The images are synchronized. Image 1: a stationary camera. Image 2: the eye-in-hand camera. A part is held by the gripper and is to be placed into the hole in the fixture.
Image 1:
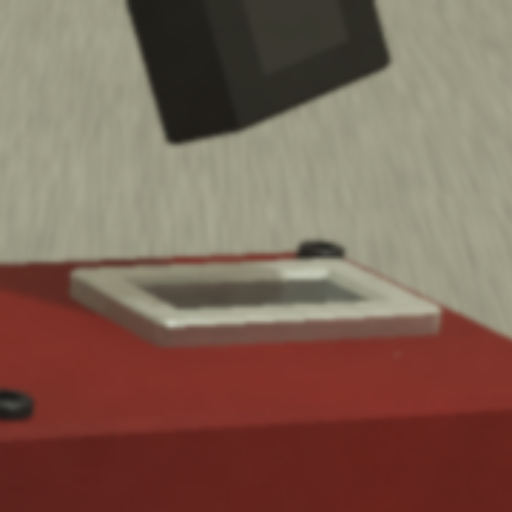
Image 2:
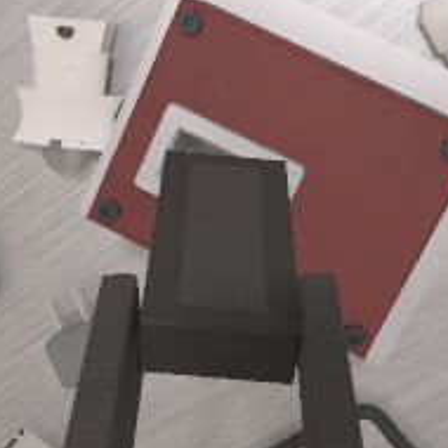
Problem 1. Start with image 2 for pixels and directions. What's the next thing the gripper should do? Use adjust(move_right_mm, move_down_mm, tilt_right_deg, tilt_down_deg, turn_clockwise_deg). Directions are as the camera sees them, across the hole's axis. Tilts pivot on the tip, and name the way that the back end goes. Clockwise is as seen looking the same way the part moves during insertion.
adjust(-5.7, 3.9, -9, -22, 17)
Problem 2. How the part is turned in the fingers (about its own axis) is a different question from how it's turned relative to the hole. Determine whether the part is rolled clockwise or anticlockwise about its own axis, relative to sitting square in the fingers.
clockwise
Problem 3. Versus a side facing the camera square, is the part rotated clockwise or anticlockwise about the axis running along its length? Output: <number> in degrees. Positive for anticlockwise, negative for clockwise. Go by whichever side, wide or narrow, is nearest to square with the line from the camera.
-4
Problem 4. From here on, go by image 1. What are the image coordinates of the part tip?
x=281, y=107
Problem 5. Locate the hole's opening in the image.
x=256, y=288
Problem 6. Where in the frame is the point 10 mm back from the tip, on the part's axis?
x=258, y=25
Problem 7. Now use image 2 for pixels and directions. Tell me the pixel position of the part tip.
x=223, y=176
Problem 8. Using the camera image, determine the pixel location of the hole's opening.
x=217, y=176
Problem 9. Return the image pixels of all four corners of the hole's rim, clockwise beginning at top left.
x=179, y=130, x=277, y=178, x=255, y=223, x=159, y=175
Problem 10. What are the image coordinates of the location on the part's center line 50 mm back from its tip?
x=219, y=319
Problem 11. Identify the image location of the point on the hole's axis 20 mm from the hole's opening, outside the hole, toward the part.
x=202, y=189
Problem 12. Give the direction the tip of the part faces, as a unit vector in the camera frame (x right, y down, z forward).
[0.03, -0.53, 0.85]
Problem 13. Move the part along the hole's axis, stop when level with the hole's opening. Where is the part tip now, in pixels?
x=239, y=162
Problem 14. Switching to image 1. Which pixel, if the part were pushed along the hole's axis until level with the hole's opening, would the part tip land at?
x=255, y=302
